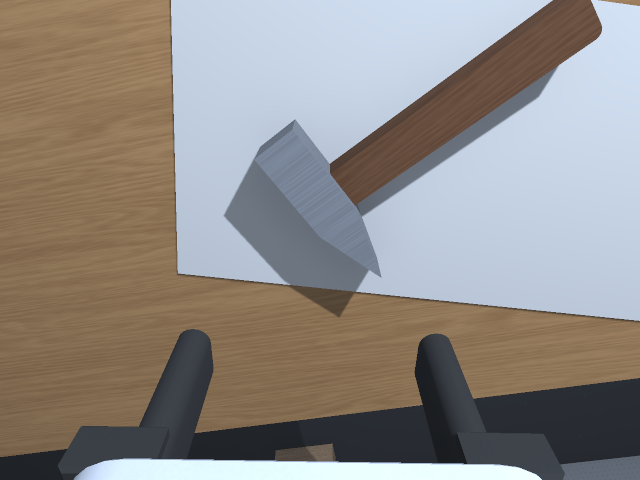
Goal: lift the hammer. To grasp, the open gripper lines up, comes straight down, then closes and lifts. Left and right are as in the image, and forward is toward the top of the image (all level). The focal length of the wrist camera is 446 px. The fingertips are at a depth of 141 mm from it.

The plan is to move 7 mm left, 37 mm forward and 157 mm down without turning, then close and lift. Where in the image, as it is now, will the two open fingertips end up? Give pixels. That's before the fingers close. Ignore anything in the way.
(252, 126) and (360, 129)

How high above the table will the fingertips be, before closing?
16 mm

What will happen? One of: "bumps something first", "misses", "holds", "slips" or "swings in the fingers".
bumps something first
